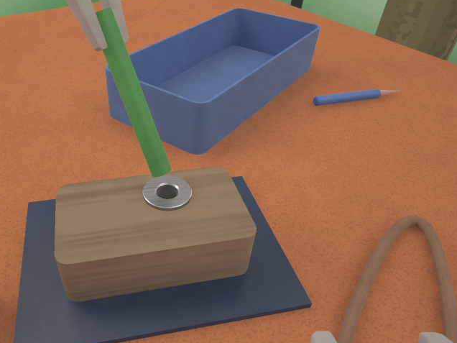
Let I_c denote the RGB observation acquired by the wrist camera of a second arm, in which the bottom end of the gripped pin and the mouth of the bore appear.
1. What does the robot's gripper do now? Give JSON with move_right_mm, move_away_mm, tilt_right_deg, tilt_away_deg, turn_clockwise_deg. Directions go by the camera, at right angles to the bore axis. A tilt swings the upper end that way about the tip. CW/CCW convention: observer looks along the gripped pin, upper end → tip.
{"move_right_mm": 3.1, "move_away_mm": 0.8, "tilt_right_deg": 20, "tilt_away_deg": -21, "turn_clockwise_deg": 0}
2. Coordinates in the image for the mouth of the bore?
[167, 190]
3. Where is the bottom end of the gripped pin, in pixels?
[161, 172]
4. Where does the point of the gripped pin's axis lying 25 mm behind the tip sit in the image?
[145, 129]
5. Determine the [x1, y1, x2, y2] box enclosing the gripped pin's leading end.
[152, 168, 171, 177]
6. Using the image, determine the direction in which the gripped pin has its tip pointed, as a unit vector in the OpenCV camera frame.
[0.34, 0.88, 0.33]
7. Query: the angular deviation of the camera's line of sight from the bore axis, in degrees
49°
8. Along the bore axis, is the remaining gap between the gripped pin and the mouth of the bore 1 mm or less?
No
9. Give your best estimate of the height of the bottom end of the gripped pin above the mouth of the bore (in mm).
13.5 mm
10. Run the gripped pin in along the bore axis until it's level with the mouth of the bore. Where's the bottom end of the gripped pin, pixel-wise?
[161, 191]
